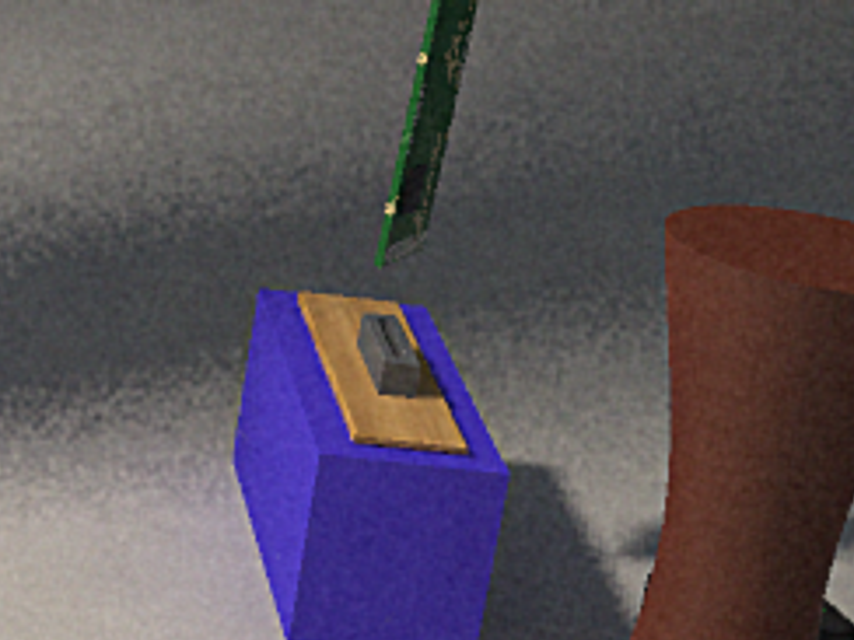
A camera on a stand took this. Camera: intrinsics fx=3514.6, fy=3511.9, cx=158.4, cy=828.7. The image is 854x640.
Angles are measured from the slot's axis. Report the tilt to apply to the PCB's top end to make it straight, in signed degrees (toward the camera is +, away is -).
+3°
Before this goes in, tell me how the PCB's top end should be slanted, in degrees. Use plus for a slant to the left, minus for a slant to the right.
+3°
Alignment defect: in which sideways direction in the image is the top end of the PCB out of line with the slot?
Right
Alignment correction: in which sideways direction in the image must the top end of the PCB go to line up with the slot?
Left
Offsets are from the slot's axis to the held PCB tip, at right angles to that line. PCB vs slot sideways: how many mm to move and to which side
1.3 mm, right
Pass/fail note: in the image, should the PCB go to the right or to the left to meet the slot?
To the right
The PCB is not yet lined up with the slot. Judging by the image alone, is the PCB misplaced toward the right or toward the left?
Toward the left
